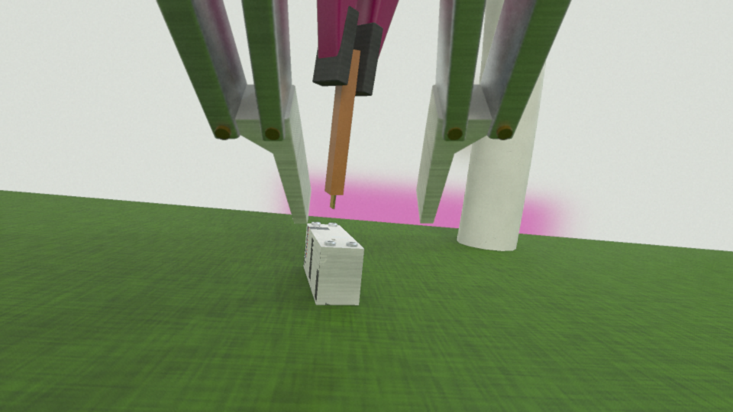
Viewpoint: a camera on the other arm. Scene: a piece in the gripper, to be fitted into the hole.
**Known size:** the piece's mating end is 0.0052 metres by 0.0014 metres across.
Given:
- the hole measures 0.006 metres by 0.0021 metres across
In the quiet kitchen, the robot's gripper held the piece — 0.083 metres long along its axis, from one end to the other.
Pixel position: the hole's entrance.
(333, 239)
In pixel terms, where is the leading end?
(332, 207)
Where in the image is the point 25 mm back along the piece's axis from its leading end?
(337, 163)
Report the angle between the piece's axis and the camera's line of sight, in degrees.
75
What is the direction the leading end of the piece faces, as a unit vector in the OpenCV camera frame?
[-0.13, 0.96, 0.26]
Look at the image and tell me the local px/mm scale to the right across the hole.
1.8
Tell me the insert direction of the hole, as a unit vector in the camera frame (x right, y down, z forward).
[-0.09, 0.99, 0.11]
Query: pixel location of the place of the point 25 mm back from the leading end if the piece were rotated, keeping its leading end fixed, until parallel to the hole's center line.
(336, 162)
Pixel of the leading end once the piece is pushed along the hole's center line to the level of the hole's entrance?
(329, 239)
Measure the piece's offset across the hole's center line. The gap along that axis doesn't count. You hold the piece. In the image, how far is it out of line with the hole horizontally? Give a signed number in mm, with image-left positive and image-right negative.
+2.4 mm
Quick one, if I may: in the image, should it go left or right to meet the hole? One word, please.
right
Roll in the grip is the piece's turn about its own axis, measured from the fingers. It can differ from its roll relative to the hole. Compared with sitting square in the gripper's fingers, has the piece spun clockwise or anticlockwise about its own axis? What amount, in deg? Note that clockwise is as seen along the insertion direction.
Can't tell exactly from this view: somewhere between 41° clockwise and 8° anticlockwise. I'd look again from closer, or from another side.
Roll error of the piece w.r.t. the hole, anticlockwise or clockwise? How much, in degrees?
Unclear from this view: probably between 25° clockwise and 25° anticlockwise. A closer look or another angle would help.
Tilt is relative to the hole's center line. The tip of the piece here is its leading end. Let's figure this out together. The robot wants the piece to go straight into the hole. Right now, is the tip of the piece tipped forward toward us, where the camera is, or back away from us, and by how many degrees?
Back away from us, 9 degrees.
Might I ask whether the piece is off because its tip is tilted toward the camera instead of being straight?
No
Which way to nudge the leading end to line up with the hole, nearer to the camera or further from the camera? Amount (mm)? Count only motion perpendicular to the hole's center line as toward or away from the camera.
Hard to tell from this view: probably between 5.0 mm nearer and 8.0 mm further. I'd look again from closer, or from another side.
